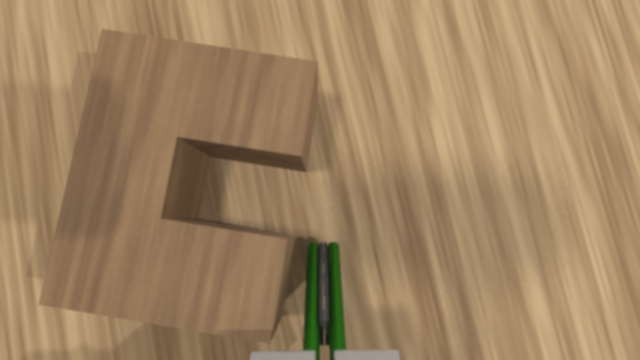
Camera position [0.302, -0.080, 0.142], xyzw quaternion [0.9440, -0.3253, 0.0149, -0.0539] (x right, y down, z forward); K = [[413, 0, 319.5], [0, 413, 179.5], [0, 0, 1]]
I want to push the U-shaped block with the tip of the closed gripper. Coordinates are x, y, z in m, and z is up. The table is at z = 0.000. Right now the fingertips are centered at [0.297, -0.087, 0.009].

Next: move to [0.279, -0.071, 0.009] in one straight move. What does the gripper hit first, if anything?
The U-shaped block
